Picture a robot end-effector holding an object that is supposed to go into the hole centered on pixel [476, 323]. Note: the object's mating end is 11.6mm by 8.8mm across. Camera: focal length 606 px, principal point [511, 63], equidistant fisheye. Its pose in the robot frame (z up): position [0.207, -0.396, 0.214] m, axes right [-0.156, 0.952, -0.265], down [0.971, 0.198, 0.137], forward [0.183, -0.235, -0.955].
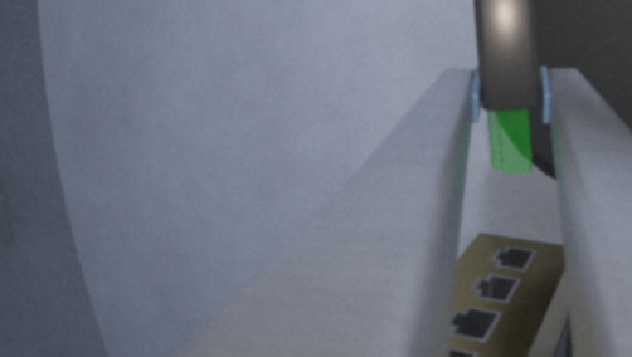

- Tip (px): [516, 165]
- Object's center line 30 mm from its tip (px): [507, 36]
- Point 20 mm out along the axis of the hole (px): [478, 253]
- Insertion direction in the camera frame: [-0.05, 0.99, 0.15]
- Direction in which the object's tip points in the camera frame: [0.07, 0.98, 0.16]
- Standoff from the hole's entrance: 41.0 mm
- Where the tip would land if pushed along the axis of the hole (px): [508, 315]

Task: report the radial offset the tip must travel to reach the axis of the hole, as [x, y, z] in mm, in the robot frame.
[0.8, -6.6, 6.3]

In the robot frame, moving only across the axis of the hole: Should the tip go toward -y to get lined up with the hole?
Yes

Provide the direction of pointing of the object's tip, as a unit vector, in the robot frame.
[0.97, 0.22, -0.04]

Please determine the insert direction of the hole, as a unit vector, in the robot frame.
[0.99, 0.12, 0.00]

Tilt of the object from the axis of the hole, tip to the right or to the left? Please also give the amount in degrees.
Right, 7 degrees

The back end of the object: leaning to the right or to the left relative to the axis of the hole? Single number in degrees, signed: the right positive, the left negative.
-7

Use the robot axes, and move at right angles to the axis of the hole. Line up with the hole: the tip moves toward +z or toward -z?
+z

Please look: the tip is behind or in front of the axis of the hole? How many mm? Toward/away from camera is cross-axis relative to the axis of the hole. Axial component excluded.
Behind, 4.3 mm

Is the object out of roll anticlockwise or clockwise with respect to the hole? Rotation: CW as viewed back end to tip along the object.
Anticlockwise

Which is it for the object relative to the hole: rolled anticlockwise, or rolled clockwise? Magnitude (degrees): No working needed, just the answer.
Anticlockwise, 16 degrees
